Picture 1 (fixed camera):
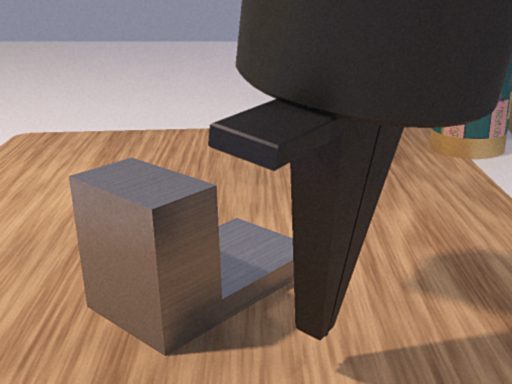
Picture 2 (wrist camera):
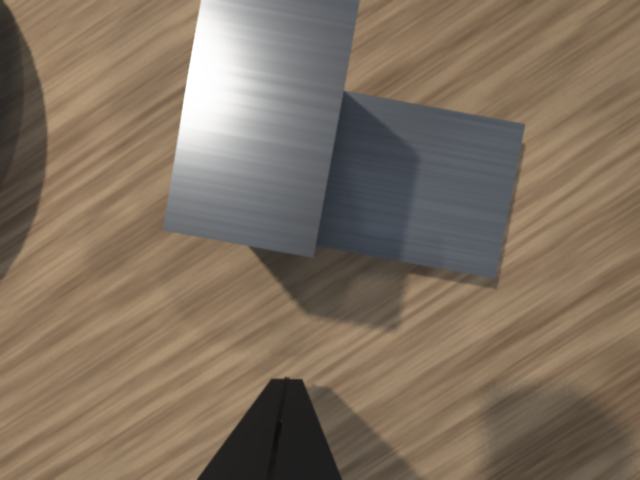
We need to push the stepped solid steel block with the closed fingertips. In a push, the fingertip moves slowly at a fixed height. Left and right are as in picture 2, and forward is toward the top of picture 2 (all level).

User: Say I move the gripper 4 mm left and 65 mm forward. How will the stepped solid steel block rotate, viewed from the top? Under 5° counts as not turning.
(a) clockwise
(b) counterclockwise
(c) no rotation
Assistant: a
